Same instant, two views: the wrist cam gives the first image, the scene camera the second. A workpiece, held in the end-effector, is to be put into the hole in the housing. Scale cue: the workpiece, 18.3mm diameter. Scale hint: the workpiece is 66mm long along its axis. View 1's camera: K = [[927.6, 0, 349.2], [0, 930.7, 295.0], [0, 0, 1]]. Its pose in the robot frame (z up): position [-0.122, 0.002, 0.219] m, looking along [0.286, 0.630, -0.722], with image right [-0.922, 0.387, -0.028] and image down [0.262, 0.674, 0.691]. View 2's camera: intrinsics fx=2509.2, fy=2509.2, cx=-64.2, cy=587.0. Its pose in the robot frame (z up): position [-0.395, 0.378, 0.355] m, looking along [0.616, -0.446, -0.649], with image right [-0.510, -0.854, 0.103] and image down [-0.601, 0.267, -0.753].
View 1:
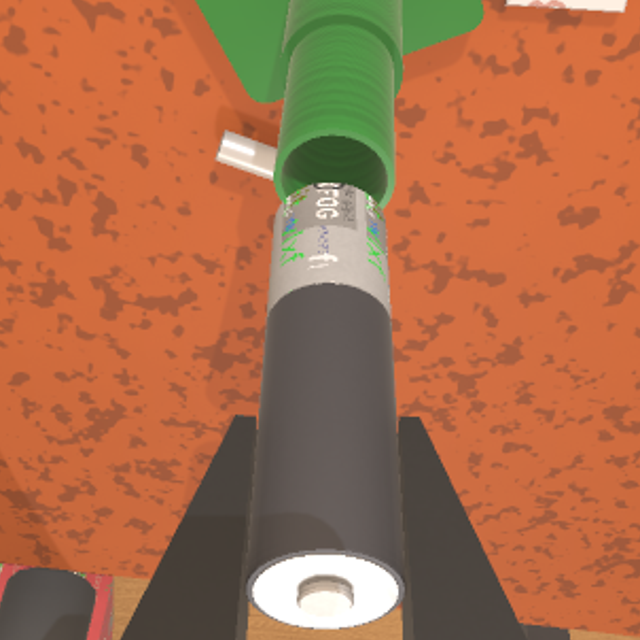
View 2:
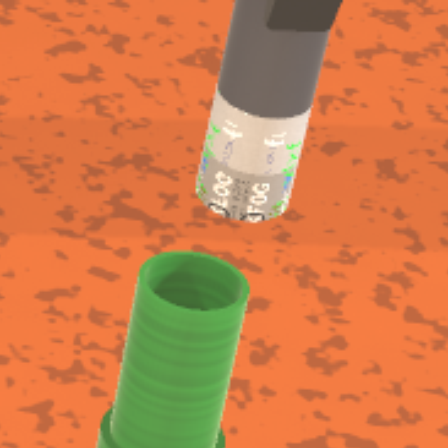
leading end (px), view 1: [330, 226]
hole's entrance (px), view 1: [334, 180]
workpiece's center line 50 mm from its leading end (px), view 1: [326, 482]
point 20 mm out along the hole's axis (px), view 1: [329, 252]
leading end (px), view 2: [241, 195]
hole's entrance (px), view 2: [194, 282]
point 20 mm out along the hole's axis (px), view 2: [211, 196]
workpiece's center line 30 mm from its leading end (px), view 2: [272, 61]
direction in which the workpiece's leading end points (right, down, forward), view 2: [-0.11, 0.73, 0.67]
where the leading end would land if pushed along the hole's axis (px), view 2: [222, 282]
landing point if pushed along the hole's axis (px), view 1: [334, 153]

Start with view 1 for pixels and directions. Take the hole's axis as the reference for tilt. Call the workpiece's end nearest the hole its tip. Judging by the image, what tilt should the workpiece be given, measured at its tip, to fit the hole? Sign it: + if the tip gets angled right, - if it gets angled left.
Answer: 2°

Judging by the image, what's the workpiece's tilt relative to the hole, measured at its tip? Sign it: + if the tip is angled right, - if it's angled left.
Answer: -2°

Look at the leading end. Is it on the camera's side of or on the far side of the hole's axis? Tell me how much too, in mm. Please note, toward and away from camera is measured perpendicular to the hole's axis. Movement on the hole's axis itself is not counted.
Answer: camera's side, 5.9 mm

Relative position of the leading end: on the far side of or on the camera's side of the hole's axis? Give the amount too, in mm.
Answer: camera's side, 5.9 mm

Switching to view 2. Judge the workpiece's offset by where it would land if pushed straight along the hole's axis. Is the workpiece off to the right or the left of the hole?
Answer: It's off to the right.

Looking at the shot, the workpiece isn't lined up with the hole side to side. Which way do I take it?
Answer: Left

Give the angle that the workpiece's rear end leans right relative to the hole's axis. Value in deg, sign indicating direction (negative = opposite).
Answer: +1
